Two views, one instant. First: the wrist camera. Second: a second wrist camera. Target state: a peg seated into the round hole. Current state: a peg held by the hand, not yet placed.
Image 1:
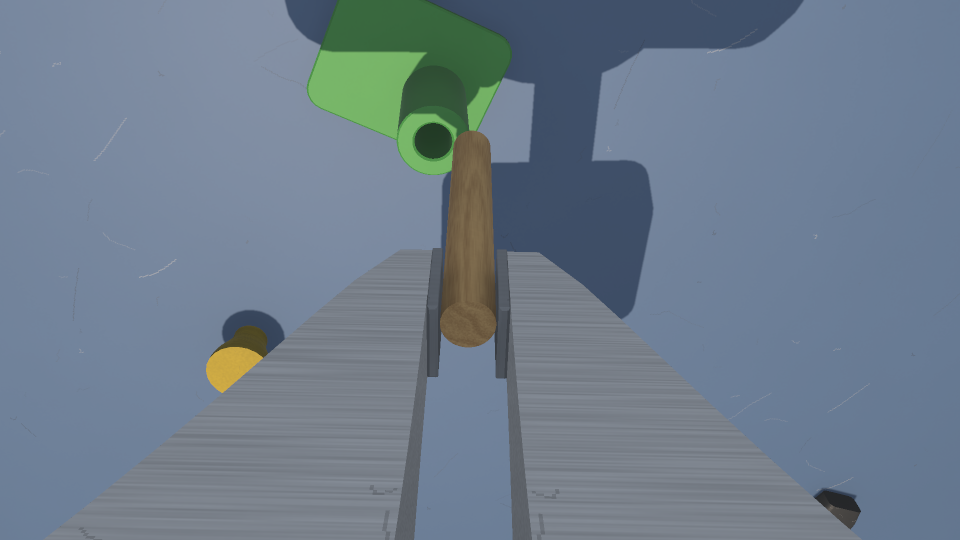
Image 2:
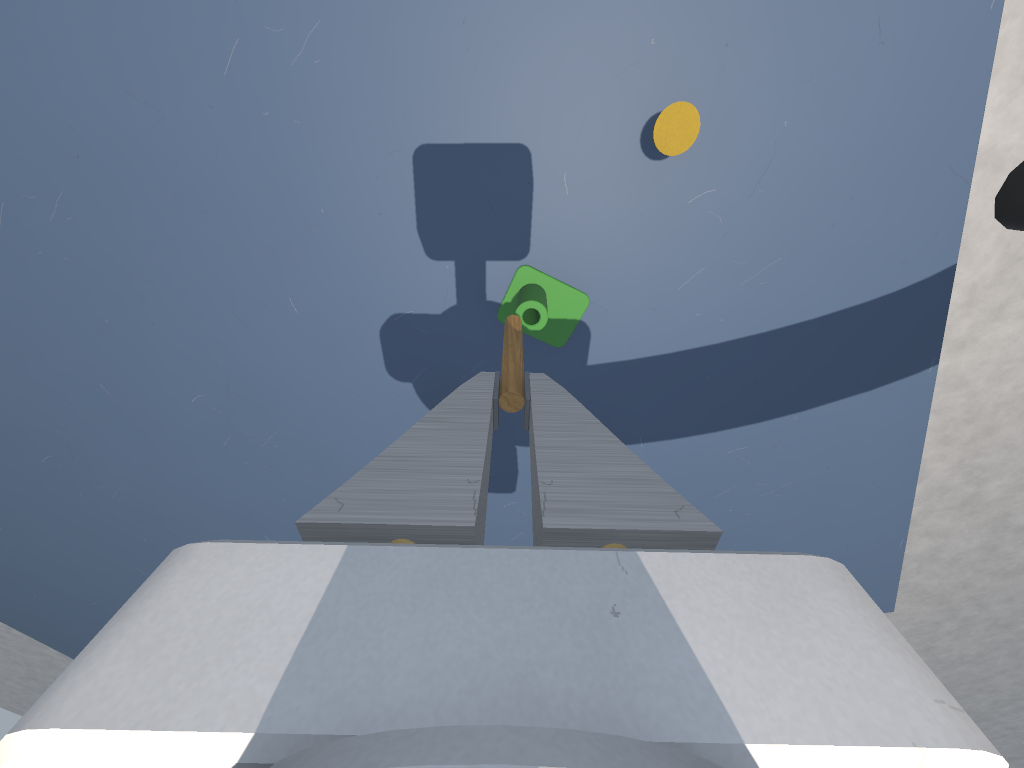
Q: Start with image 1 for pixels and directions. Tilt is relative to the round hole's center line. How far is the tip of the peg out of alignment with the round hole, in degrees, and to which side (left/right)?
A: 3 degrees, right

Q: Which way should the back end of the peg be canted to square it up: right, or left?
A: It should be canted right.

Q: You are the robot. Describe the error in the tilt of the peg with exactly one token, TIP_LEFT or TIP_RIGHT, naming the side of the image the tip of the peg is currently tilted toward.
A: TIP_RIGHT

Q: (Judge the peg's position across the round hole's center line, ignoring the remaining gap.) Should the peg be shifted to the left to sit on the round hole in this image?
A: Yes
